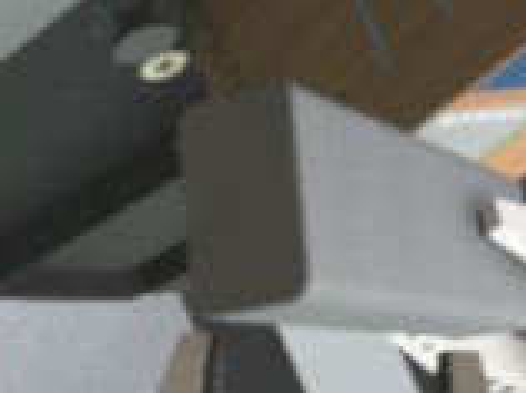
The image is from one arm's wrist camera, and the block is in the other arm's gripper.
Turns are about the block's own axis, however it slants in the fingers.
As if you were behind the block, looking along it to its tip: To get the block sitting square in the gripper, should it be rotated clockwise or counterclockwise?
clockwise
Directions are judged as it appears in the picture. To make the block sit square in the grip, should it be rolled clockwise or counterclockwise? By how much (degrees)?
counterclockwise, 16.7°
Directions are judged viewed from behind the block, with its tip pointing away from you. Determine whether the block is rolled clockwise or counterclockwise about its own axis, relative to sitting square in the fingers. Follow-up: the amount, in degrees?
counterclockwise, 16.7°
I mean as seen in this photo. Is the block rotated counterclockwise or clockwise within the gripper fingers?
clockwise
